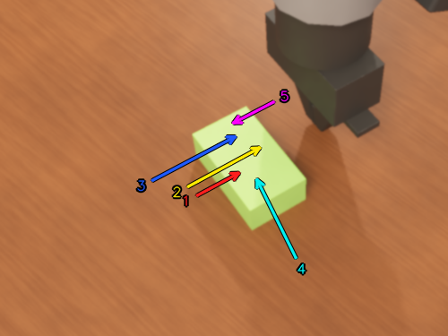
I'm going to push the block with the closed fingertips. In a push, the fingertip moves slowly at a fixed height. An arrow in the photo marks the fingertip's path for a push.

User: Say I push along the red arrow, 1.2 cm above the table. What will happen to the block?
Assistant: It slides along with almost no turn.
